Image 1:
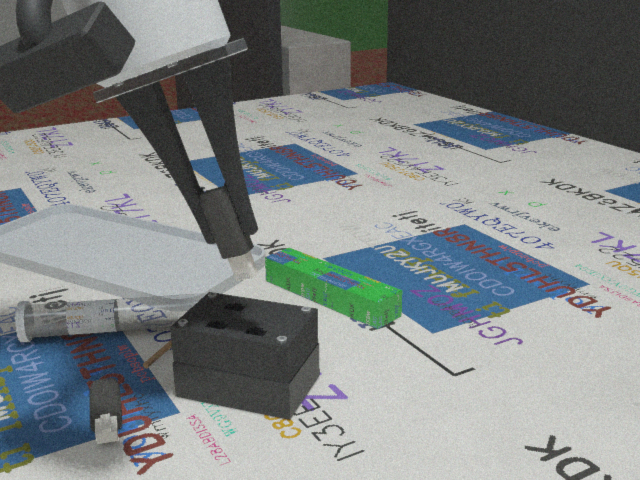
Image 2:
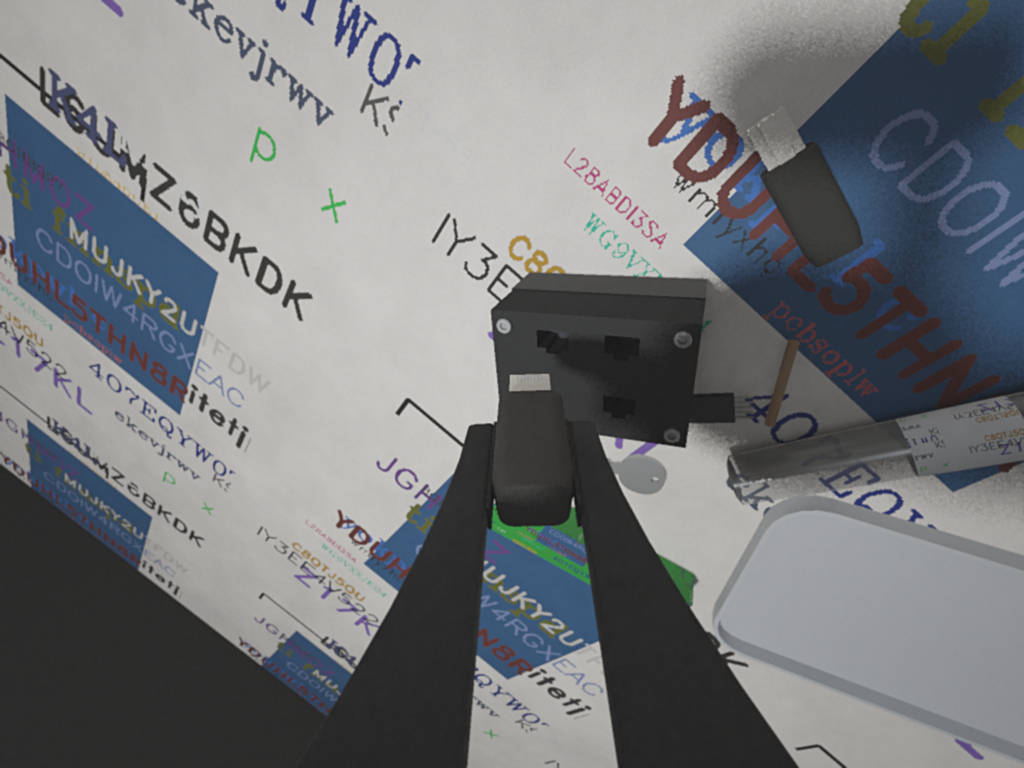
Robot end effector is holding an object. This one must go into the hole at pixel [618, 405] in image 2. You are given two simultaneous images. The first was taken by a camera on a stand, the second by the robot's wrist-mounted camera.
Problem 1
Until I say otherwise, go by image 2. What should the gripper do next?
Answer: Swing the object's tail end 18.0° left and 7.5° to the far side, pivoting on its tip. Move the object 29.7 mm right and 15.3 mm to the far side. Then guide it straight in.
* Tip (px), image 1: [247, 277]
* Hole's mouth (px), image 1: [234, 307]
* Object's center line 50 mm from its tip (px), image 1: [215, 194]
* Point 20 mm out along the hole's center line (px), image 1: [232, 277]
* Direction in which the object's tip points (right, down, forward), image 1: [0.33, 0.91, 0.25]
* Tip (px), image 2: [529, 383]
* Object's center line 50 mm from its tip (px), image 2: [533, 498]
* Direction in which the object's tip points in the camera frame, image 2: [0.01, -0.48, 0.87]
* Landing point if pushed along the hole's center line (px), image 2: [560, 338]
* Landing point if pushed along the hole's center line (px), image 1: [250, 331]

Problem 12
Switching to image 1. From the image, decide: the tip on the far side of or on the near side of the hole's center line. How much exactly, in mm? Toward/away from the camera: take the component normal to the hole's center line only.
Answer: Near side, 32.3 mm

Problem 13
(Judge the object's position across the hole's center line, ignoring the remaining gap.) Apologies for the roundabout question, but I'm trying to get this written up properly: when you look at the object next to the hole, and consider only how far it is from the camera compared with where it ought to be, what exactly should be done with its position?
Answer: Move it farther from the camera

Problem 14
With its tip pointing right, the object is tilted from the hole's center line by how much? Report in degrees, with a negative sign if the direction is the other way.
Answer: 17.4
